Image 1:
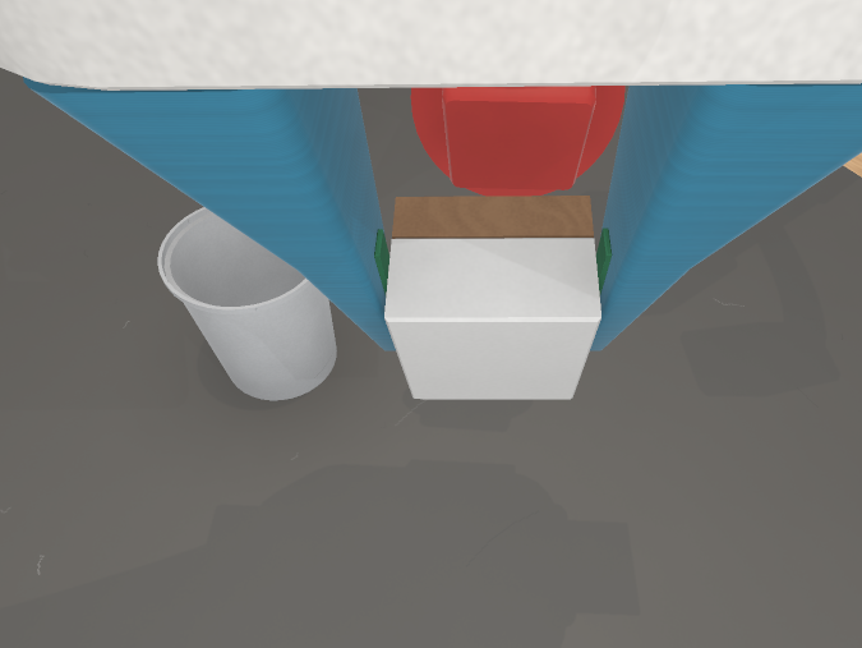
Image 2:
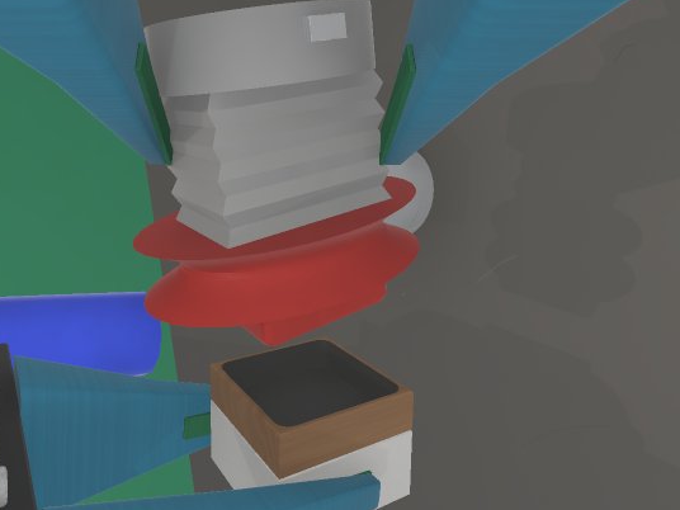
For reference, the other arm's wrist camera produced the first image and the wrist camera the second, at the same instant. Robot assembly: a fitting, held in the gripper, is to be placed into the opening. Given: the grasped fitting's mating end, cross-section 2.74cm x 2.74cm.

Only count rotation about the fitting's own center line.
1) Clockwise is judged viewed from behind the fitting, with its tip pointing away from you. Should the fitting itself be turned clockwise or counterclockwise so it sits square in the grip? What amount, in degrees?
Clockwise, 31°
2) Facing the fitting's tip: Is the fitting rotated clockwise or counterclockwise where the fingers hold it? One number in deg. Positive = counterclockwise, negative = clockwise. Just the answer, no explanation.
-31
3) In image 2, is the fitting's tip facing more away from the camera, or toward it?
Away
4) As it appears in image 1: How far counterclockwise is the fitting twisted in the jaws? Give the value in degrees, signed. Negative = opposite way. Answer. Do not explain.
-31
